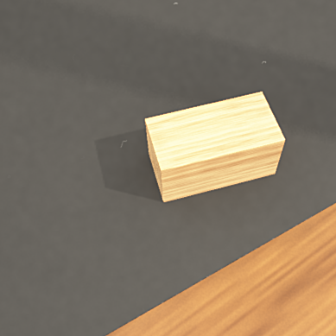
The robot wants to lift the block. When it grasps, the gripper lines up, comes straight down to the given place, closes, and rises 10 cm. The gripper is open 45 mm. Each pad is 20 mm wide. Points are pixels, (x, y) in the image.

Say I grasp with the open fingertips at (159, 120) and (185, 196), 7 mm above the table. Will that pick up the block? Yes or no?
Yes
